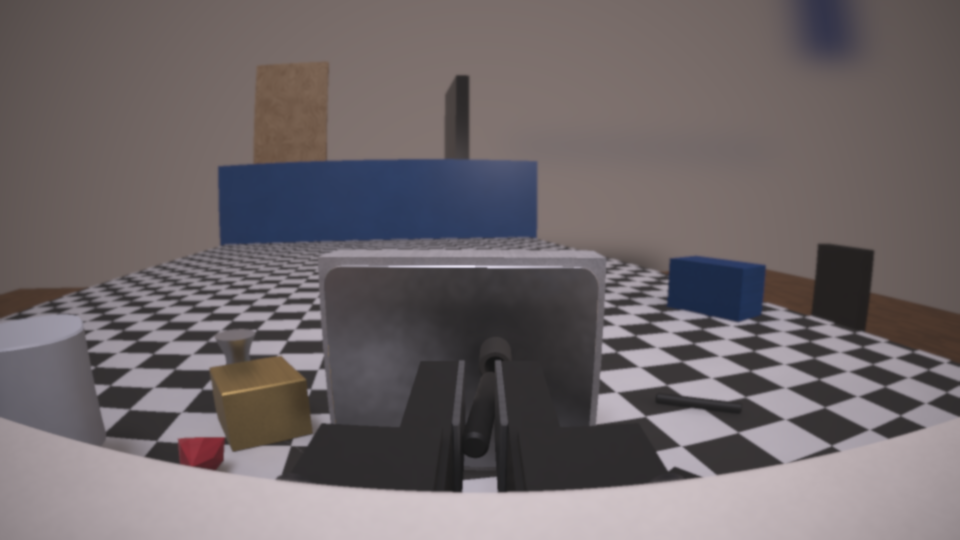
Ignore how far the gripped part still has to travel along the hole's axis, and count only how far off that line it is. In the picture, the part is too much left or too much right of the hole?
Too much left
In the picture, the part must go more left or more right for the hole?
More right
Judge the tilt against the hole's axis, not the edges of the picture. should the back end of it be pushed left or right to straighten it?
right
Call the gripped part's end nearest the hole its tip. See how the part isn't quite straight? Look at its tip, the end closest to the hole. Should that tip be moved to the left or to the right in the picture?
Left
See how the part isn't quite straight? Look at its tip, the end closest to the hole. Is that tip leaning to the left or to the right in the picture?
Right
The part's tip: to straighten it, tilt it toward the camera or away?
Toward, by 4°.
